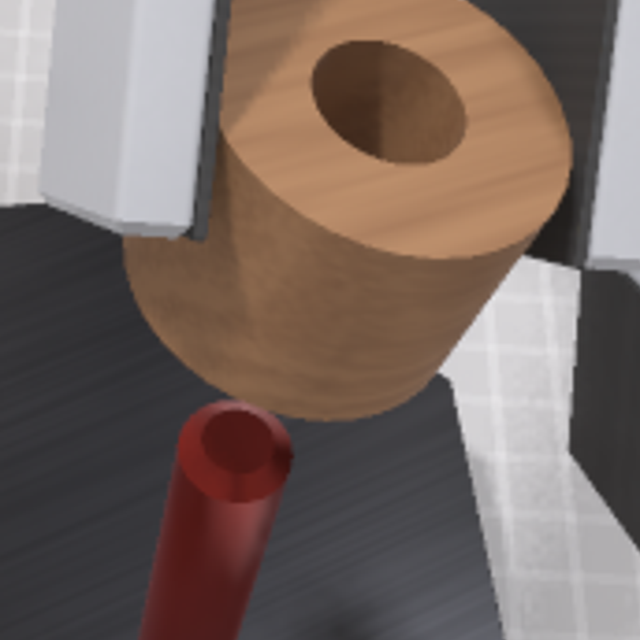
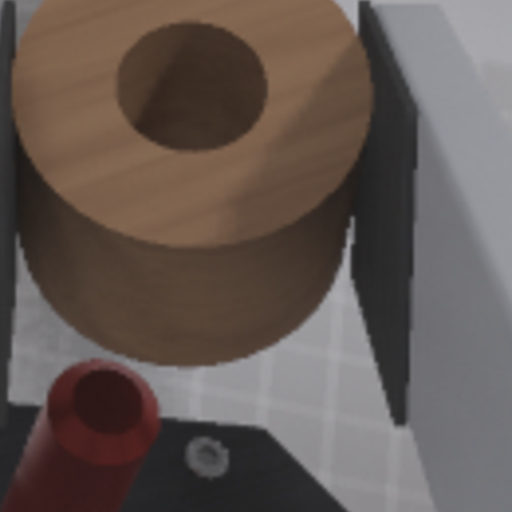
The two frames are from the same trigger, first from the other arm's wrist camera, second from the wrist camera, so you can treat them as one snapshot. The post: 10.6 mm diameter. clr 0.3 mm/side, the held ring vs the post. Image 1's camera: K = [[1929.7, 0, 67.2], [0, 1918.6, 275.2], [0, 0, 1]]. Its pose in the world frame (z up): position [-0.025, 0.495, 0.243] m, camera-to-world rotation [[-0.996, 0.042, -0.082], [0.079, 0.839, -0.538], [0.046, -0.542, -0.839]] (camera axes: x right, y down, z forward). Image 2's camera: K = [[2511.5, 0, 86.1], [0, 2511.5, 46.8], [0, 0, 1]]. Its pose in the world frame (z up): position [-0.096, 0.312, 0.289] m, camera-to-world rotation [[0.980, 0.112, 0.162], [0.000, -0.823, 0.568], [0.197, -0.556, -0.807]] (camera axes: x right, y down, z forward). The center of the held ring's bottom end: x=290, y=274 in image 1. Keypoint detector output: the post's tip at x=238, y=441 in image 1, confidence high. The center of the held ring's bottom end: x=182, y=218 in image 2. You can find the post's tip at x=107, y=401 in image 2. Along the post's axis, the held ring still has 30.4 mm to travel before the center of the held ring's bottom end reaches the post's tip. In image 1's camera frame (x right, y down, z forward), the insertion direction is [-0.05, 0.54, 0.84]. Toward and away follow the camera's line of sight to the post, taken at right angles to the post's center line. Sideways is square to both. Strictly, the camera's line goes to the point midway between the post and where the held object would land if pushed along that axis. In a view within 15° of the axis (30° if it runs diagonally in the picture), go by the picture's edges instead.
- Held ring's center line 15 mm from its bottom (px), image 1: x=359, y=153
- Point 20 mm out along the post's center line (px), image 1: x=267, y=327
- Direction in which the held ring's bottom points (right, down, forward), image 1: [-0.24, 0.58, 0.78]
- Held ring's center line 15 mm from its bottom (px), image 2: x=188, y=125
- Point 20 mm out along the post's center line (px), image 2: x=156, y=296
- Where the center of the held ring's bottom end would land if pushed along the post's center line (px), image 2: x=106, y=386
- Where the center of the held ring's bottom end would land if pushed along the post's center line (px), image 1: x=241, y=456

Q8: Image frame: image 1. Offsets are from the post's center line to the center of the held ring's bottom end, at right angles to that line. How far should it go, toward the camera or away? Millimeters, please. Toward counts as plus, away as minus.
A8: -1.4 mm

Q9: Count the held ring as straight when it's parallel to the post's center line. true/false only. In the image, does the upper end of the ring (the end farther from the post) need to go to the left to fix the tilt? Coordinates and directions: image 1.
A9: true

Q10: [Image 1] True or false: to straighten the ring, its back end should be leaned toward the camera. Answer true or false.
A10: true

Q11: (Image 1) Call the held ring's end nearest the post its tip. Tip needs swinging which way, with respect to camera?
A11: Away from the camera.
